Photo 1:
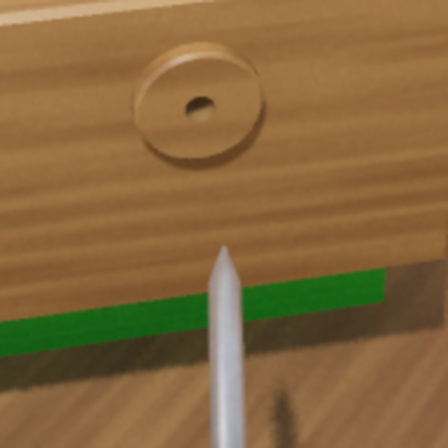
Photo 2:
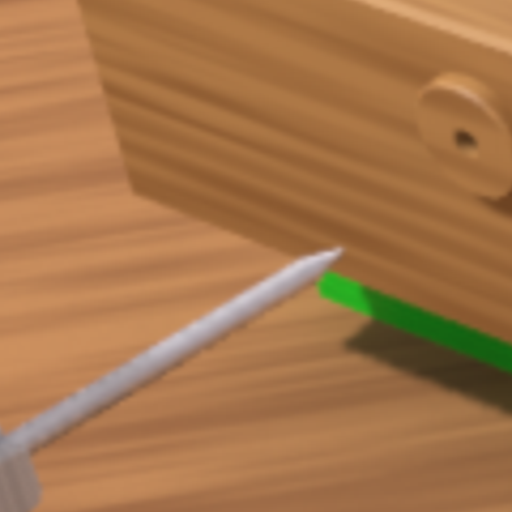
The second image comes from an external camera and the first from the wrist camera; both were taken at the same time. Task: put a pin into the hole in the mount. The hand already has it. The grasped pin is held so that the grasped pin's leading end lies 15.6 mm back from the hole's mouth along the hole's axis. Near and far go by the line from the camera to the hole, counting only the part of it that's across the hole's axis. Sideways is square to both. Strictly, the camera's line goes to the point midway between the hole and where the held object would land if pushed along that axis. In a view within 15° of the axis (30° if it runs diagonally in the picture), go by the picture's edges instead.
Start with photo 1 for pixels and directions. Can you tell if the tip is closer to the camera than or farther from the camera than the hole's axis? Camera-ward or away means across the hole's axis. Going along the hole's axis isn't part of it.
Farther
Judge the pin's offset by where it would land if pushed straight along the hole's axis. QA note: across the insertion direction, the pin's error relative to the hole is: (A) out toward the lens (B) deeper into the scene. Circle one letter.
B
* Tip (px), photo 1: (223, 247)
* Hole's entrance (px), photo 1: (200, 109)
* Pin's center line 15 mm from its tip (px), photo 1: (227, 403)
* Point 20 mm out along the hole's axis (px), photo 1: (252, 267)
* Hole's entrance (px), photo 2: (466, 143)
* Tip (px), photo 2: (343, 250)
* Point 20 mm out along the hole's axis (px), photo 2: (316, 264)
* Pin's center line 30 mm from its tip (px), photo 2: (57, 421)
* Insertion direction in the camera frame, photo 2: [0.55, -0.55, 0.63]
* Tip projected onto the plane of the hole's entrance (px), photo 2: (458, 156)
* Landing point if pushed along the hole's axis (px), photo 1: (186, 127)
